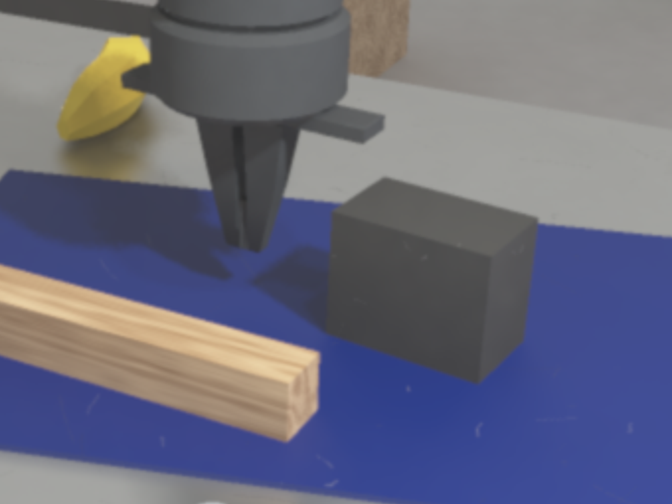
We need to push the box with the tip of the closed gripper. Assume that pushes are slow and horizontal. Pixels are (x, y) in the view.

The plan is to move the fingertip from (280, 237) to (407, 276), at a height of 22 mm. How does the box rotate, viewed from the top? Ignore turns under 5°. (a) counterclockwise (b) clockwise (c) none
c
